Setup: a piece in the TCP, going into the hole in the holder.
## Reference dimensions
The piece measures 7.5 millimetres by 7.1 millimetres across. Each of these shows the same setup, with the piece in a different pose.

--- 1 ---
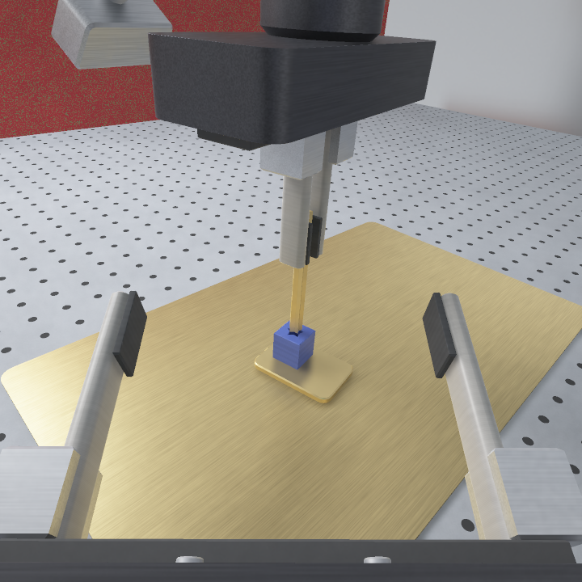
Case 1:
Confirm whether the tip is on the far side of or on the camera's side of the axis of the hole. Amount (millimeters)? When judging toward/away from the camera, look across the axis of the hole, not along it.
0.0 mm

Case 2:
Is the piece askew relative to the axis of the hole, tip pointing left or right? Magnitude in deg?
0 degrees

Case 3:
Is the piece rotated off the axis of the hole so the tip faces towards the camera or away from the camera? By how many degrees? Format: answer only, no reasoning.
0 degrees
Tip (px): x=295, y=329
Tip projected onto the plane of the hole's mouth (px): x=294, y=331
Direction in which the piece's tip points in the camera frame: [-0.06, 0.85, 0.53]

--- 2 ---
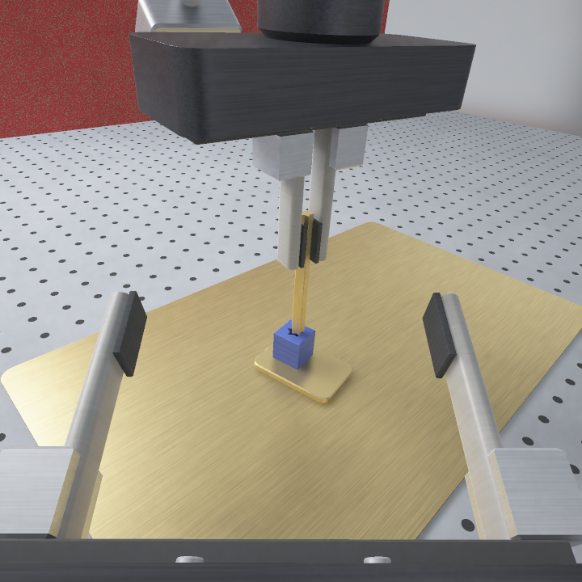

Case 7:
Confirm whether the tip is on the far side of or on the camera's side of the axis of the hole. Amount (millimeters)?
0.8 mm to the camera's side

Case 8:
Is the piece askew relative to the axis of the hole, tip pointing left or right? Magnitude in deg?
1 degree right

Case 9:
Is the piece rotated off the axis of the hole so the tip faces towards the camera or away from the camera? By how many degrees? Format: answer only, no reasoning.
1 degree away
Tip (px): x=297, y=331
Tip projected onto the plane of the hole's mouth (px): x=297, y=332
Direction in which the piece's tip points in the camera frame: [-0.05, 0.84, 0.55]

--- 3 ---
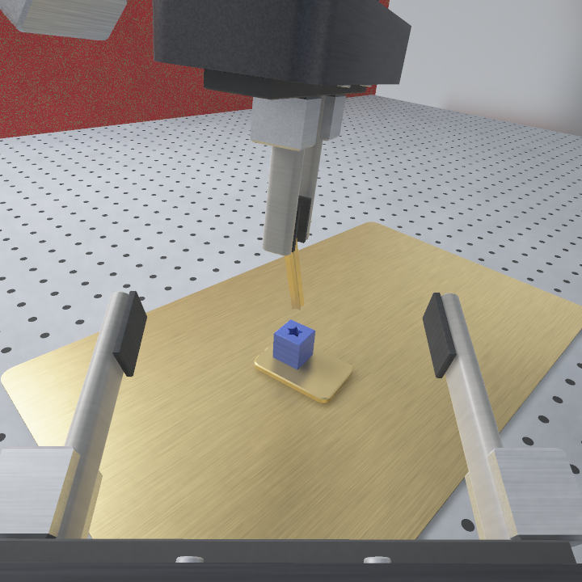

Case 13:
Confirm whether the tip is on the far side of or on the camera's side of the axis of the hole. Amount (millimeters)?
4.3 mm to the far side

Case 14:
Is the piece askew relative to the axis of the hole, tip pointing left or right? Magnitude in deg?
8 degrees right

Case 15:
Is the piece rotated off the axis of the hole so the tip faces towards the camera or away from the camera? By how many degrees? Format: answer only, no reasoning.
13 degrees away
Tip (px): x=297, y=305
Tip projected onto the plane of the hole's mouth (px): x=295, y=326
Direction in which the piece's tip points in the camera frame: [0.10, 0.71, 0.70]

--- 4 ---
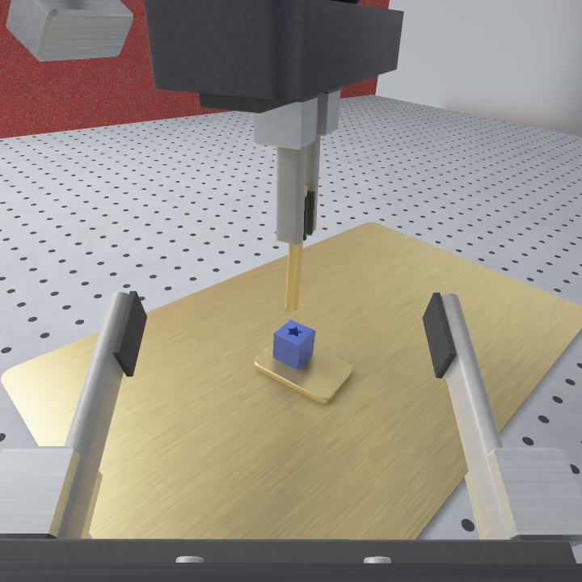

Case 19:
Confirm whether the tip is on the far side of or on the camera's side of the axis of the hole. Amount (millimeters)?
5.1 mm to the far side

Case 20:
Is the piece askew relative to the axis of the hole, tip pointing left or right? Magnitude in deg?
0 degrees

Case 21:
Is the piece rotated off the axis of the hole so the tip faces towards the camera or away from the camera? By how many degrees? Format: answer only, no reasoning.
0 degrees
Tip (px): x=290, y=309
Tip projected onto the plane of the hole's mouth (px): x=289, y=325
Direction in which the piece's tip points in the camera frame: [-0.05, 0.85, 0.53]

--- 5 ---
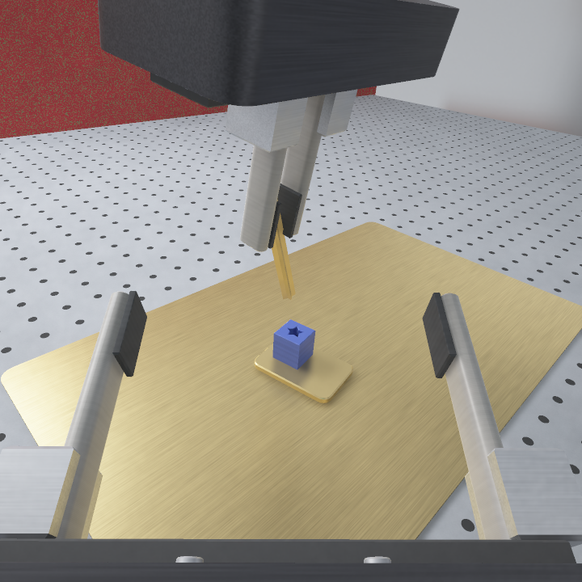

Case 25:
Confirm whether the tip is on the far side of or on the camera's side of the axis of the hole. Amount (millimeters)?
1.5 mm to the far side

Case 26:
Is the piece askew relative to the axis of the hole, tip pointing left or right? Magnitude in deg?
10 degrees right

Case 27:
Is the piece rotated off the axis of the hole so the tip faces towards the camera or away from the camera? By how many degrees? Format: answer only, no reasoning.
19 degrees away
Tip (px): x=288, y=295
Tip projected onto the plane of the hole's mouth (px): x=286, y=329
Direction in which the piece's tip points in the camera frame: [0.13, 0.63, 0.77]

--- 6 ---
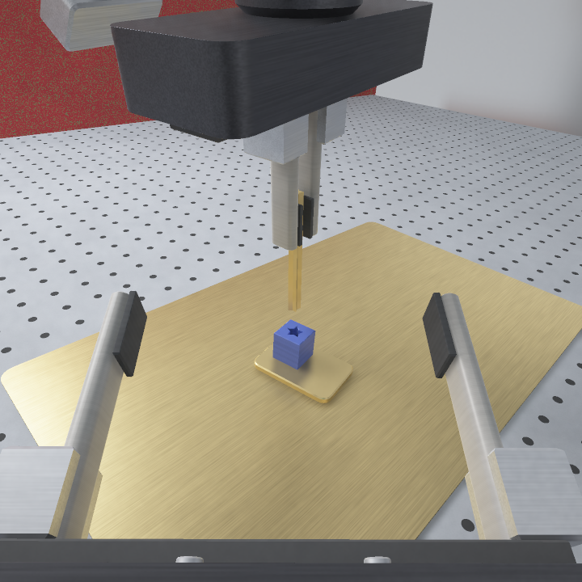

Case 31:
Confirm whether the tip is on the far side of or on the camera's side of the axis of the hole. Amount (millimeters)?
8.4 mm to the far side

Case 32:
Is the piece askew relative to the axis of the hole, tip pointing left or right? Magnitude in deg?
3 degrees right

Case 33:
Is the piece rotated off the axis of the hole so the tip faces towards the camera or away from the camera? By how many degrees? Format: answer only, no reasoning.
6 degrees away
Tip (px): x=293, y=307
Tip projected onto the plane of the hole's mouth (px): x=292, y=322
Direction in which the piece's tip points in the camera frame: [0.00, 0.79, 0.61]

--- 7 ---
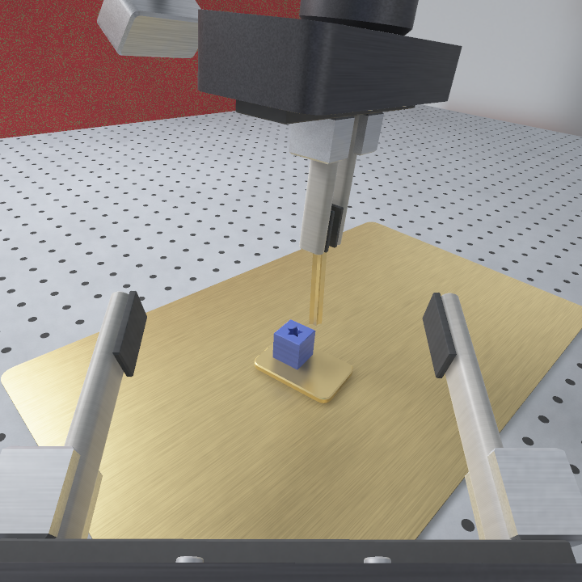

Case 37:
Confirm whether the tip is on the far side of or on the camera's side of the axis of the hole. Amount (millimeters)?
4.3 mm to the far side

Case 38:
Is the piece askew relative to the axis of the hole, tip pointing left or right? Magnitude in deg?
2 degrees right

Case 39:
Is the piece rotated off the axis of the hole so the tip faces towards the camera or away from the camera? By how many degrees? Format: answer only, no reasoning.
6 degrees towards
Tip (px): x=314, y=322
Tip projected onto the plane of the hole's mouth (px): x=314, y=328
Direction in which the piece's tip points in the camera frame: [-0.03, 0.90, 0.43]

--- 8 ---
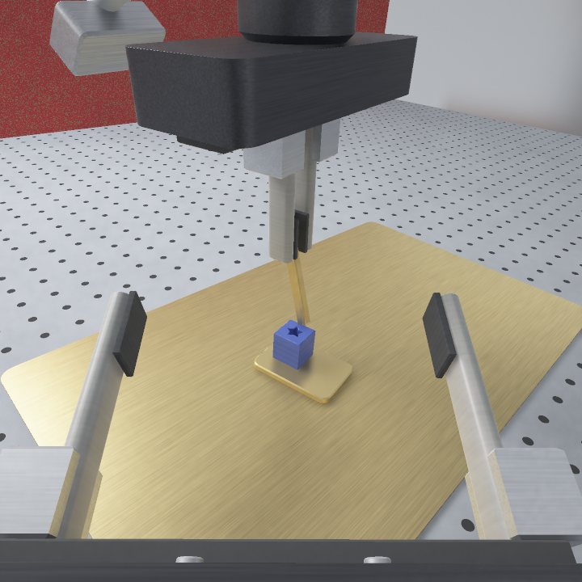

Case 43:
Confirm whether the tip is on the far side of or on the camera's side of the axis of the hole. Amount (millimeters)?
8.4 mm to the far side

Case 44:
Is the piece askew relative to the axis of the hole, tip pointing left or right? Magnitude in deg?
12 degrees right

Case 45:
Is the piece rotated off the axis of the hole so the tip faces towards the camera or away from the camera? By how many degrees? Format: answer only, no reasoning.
0 degrees
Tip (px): x=303, y=322
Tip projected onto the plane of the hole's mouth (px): x=303, y=323
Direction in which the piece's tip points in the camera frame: [0.16, 0.85, 0.51]
